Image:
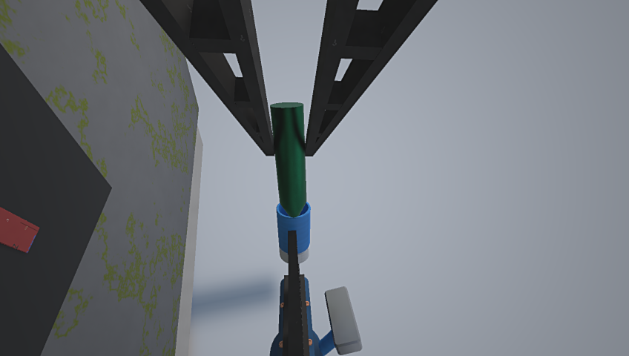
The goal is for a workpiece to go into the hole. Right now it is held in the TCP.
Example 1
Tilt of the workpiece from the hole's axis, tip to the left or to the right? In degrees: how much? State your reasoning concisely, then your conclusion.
Tip at (294, 214)
50 mm back along its center line: (288, 127)
If it were straight, that would be at (291, 128)
The difference has a component of 3.5 px to the left
At about 2.15 px/mm, that's 3.5 / 2.15 = 1.6 mm
Its rear end leans asin(1.6 / 50) = 2° that way, so its tip points to the right
So: 2° right
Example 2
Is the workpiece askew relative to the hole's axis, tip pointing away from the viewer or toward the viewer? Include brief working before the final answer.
If it were straight, the workpiece would be seen about 52° from end-on
It's seen about 54° from end-on
Its rear end leans 54 - 52 = 2° away from the viewer, so its tip points toward the viewer
So: toward
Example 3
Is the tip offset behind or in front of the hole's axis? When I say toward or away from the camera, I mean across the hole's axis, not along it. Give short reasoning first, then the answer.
Tip at (294, 214), hole at (293, 207)
Gap along the axis ≈ 4.0 mm
Pushed straight in, it lands at (294, 219)
Its miss has a component of 12.3 px toward the viewer
Scale that way ≈ 1.02 px/mm
Offset = 12.3 / 1.02 = 12.1 mm
So: in front
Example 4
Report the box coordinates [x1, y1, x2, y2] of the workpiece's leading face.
[288, 210, 299, 217]
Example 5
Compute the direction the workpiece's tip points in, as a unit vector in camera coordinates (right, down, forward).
[0.02, 0.89, 0.46]
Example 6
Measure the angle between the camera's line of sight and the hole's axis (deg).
54
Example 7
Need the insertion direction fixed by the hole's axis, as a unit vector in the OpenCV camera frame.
[-0.01, 0.87, 0.50]
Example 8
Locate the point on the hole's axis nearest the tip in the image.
(293, 201)
